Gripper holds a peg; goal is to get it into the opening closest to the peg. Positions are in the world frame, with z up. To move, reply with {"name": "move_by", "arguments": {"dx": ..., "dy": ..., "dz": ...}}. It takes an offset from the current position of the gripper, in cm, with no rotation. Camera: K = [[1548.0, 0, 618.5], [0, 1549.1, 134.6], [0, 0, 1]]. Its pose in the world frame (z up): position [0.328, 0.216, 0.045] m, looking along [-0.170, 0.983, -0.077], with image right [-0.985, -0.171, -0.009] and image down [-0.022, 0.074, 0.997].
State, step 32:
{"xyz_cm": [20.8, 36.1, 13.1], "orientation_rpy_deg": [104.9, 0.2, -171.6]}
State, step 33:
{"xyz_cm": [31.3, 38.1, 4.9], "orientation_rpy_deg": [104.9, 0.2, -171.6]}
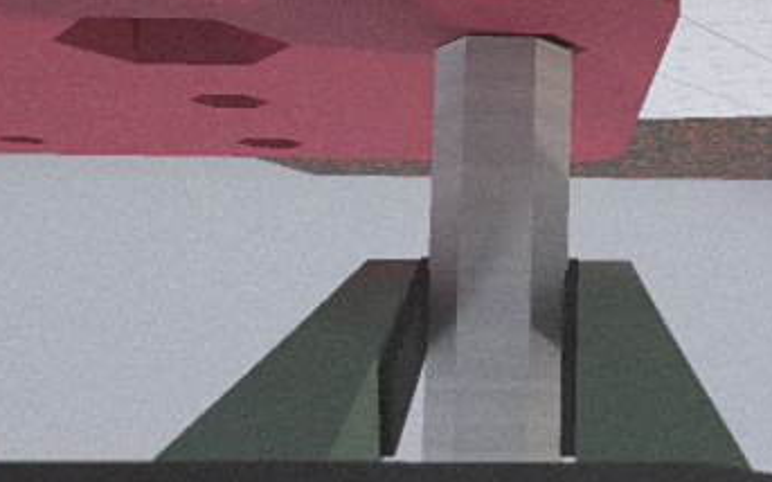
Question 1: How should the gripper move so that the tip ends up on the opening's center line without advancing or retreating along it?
{"name": "move_by", "arguments": {"dx": -0.1, "dy": 0.0, "dz": 0.0}}
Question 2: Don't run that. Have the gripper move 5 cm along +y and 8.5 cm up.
{"name": "move_by", "arguments": {"dx": 0.0, "dy": 5.0, "dz": 8.5}}
